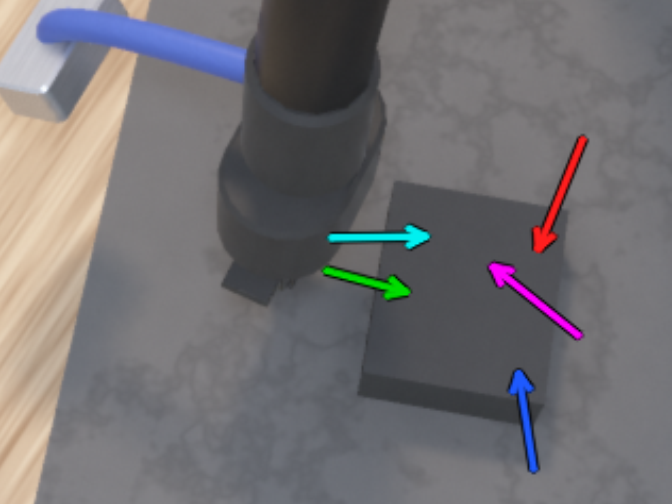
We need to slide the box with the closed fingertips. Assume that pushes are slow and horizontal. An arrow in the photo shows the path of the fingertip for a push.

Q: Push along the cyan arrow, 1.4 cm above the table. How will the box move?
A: It slides, and turns clockwise by about 20° (seen from above).
